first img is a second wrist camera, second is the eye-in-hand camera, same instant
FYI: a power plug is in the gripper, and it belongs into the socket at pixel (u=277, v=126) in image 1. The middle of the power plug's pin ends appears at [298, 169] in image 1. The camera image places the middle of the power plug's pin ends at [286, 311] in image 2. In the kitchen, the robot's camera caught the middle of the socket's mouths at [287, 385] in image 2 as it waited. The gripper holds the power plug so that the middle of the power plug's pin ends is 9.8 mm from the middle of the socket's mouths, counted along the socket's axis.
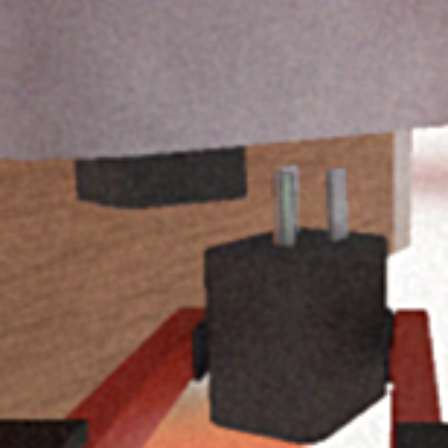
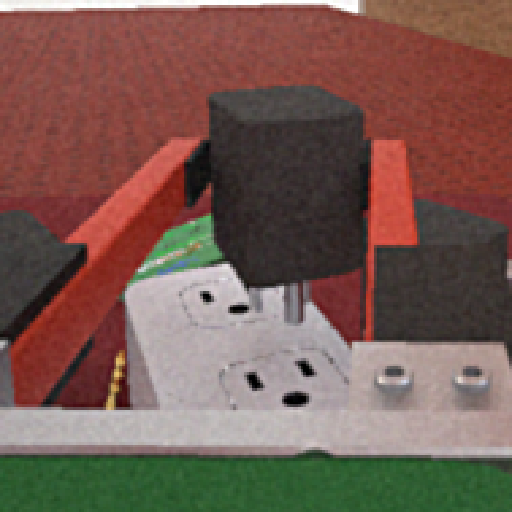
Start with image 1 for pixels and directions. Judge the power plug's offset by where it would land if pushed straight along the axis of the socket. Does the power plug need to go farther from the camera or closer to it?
Closer to the camera, by 16.2 mm.
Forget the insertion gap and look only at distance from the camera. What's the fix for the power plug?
Move it toward the camera.
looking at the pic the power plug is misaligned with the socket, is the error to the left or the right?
to the right
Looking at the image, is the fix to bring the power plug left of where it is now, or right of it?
The fix is to bring it left.
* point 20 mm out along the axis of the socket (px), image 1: [279, 229]
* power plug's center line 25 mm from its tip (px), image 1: [300, 283]
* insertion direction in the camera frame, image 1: [0.01, -0.98, -0.19]
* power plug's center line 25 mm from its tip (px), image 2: [284, 216]
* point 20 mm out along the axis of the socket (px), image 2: [285, 305]
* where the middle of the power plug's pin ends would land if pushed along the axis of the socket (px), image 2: [287, 347]
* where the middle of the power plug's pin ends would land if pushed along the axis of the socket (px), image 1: [298, 123]
